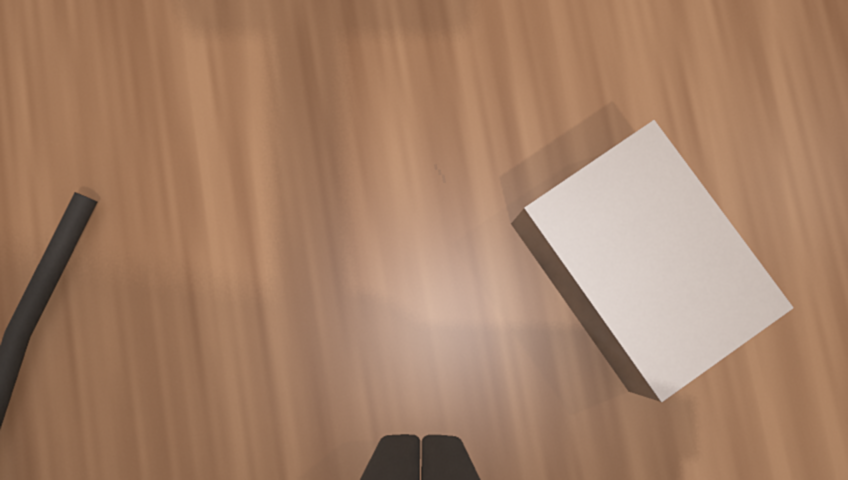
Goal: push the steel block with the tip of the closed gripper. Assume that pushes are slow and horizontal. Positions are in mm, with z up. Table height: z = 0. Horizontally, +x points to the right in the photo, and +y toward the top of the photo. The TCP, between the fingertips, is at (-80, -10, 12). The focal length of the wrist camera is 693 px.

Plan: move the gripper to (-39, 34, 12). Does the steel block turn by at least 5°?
Yes.

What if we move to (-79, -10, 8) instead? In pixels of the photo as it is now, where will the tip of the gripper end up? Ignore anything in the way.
(429, 442)
